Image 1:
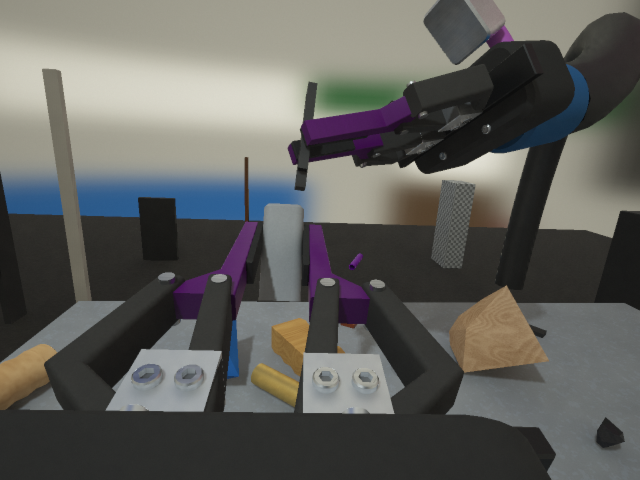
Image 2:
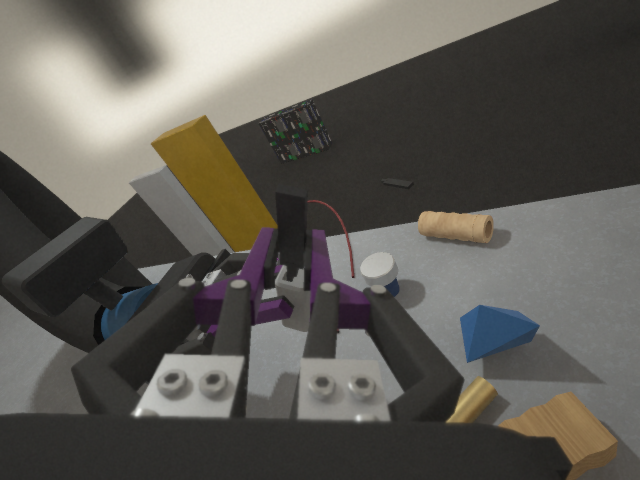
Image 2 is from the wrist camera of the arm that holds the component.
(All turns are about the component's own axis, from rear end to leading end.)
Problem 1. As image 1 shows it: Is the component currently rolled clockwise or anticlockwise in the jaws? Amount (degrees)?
12° anticlockwise
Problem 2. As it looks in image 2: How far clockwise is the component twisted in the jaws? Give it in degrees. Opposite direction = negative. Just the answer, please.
12
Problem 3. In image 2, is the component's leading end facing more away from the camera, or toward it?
Away
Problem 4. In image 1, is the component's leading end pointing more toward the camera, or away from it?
Toward
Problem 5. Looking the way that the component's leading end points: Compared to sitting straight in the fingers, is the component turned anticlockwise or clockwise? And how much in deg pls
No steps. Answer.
12° clockwise
